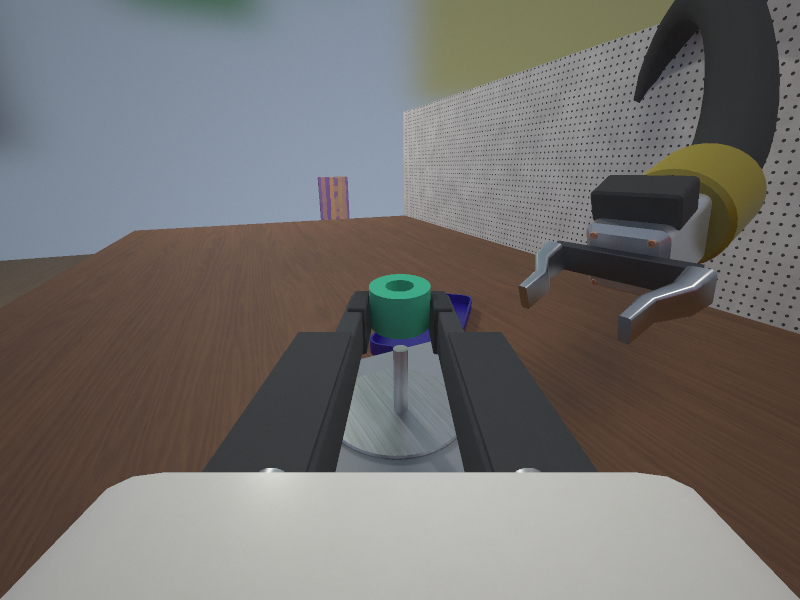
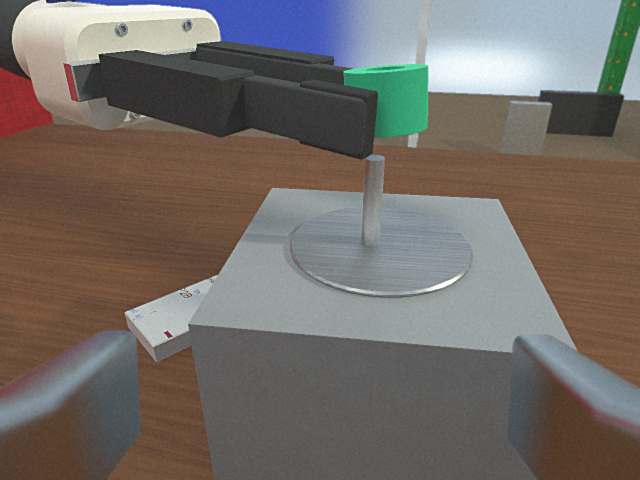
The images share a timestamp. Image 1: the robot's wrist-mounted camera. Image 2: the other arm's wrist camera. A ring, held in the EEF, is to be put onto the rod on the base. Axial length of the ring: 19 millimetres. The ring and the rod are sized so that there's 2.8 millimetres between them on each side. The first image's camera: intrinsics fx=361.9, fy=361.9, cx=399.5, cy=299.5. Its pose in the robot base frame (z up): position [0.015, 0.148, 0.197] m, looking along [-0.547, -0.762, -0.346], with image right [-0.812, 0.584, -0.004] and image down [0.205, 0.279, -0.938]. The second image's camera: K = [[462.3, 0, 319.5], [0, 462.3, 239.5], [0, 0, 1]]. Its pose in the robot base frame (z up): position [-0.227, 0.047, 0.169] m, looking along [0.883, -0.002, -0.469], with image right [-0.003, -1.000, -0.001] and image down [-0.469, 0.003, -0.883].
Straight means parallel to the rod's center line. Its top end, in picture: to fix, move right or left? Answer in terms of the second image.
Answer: right

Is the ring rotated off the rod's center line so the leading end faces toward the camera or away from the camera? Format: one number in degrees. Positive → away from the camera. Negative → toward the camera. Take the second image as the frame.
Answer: -3

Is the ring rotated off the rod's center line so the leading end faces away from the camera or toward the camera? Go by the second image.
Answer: Toward

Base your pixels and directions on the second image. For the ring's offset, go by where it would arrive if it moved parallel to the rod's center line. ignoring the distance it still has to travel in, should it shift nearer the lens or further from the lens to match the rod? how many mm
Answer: further from the lens, 2 mm

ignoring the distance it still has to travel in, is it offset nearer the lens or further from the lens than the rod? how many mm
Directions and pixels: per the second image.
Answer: nearer the lens, 2 mm
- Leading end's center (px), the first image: [400, 323]
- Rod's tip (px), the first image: [400, 348]
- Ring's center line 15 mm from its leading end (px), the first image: [399, 294]
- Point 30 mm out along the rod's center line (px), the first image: [400, 286]
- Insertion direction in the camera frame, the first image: [0.00, 0.94, 0.35]
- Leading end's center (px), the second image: [386, 128]
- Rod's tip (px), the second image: [374, 157]
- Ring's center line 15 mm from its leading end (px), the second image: [385, 81]
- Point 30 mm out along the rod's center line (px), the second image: [380, 66]
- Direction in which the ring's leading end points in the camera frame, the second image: [0.08, 0.91, 0.41]
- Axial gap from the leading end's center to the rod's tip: 11 mm
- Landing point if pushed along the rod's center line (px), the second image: [384, 159]
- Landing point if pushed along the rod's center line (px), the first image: [400, 344]

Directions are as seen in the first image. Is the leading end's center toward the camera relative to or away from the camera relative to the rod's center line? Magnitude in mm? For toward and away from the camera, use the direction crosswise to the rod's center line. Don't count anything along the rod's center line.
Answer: Away, 4 mm
